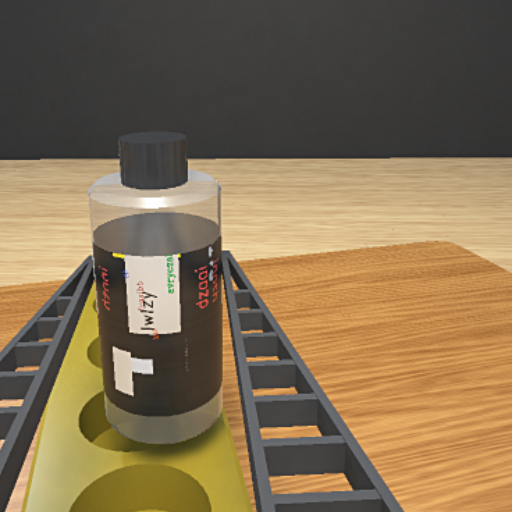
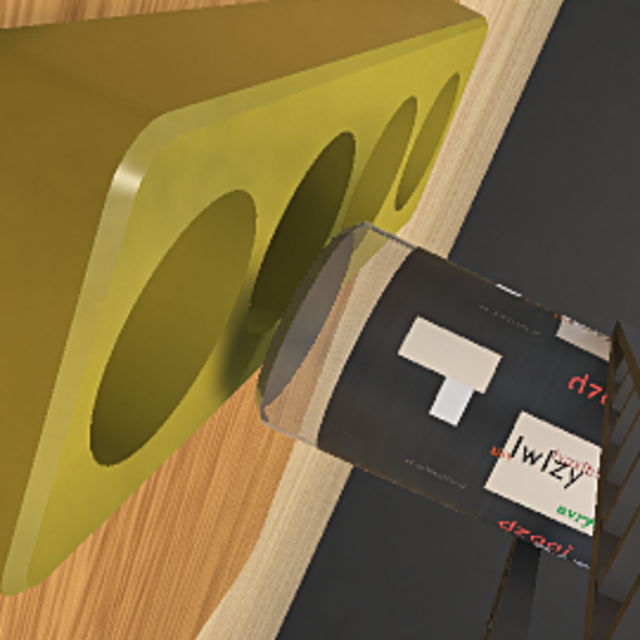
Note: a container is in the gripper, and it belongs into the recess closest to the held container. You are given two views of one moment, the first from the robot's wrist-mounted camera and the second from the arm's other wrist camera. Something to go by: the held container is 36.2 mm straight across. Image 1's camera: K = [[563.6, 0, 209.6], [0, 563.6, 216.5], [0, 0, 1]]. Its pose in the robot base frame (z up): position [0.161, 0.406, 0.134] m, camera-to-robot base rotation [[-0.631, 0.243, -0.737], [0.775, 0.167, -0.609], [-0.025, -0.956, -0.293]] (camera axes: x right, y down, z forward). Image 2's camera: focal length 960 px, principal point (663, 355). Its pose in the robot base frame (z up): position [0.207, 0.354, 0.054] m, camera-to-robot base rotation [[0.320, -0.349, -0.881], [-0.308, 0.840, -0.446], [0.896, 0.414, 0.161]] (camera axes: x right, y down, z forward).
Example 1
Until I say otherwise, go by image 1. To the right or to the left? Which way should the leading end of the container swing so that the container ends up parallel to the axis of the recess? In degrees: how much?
0.6° right

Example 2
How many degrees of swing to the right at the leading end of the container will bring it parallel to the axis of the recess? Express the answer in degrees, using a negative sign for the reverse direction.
0.6

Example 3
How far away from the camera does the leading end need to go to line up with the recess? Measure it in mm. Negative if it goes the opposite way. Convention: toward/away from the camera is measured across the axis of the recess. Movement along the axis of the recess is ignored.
9.0
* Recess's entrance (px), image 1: (136, 412)
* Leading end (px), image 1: (164, 408)
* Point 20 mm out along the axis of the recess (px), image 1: (132, 359)
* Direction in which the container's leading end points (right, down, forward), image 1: [0.01, 0.95, 0.31]
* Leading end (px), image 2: (306, 317)
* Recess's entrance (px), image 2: (304, 235)
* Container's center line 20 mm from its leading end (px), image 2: (422, 371)
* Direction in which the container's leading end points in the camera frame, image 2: [-0.89, -0.43, -0.15]
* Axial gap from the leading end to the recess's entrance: 6.8 mm
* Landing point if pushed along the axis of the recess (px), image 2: (266, 300)
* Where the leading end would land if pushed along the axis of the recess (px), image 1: (165, 427)

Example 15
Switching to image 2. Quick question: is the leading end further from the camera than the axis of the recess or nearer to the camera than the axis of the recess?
Nearer

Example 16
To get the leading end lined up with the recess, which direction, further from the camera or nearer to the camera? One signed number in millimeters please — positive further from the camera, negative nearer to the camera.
4.3

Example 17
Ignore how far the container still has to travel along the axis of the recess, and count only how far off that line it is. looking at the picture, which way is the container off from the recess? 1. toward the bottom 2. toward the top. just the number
1

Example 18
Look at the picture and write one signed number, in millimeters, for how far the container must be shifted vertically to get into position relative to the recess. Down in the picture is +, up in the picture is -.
-12.1 mm

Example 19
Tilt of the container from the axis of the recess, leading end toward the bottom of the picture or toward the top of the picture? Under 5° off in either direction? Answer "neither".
neither
